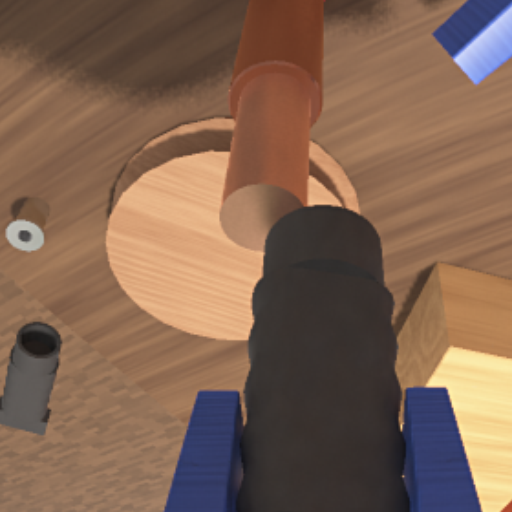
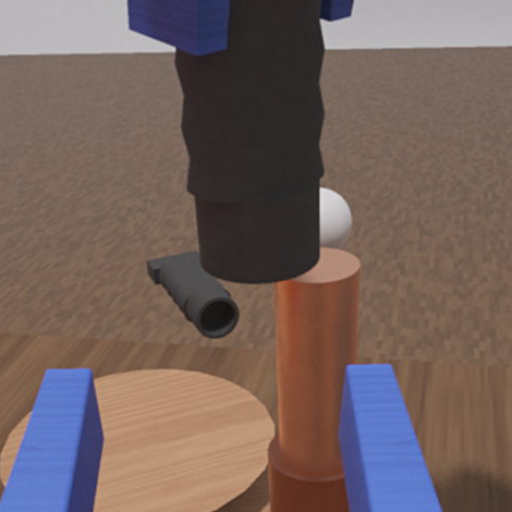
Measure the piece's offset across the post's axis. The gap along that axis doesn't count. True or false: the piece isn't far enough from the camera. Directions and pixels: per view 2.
True

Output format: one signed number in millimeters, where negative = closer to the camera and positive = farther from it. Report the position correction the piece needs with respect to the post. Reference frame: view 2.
5.7

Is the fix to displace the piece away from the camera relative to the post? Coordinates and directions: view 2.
Yes

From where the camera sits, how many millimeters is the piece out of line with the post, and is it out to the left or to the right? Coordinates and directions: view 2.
10.5 mm, to the left

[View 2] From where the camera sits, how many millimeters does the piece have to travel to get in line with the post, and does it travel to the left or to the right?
10.5 mm, to the right

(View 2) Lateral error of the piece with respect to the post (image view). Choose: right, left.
Left
